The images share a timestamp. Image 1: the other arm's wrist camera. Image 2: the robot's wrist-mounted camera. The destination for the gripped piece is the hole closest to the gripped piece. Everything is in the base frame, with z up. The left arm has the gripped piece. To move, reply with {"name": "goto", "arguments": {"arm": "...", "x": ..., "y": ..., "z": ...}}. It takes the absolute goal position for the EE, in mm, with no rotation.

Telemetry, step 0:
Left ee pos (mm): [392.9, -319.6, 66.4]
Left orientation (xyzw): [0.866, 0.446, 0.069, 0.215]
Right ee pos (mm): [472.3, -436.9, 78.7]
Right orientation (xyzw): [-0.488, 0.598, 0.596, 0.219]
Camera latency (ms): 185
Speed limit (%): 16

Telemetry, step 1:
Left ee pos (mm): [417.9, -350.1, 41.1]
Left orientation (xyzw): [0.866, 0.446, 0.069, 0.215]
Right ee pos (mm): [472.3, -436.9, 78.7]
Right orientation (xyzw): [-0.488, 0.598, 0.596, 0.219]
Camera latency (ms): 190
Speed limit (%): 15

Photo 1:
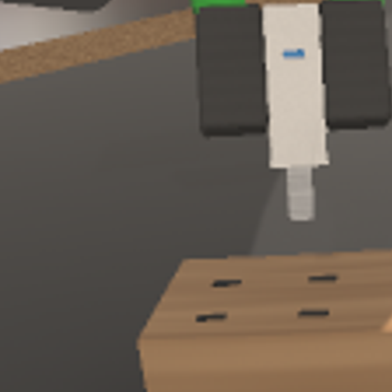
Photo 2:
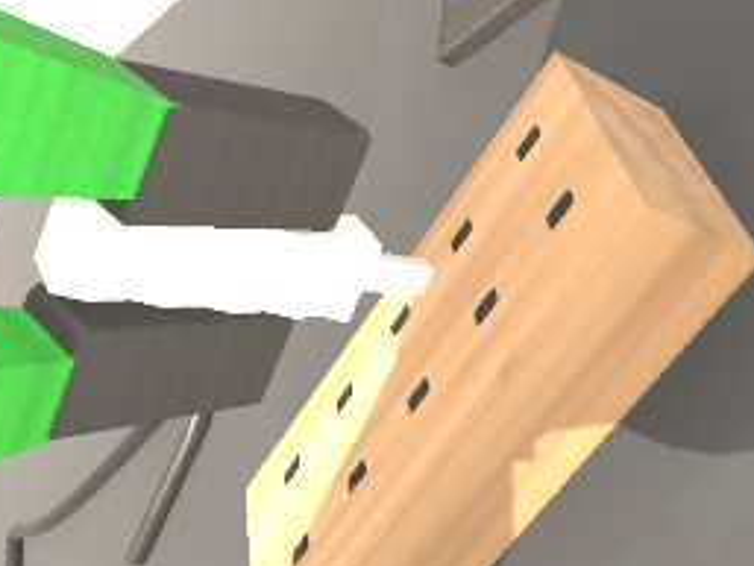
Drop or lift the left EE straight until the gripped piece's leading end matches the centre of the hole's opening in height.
{"name": "goto", "arguments": {"arm": "left", "x": 417.9, "y": -350.1, "z": 31.9}}
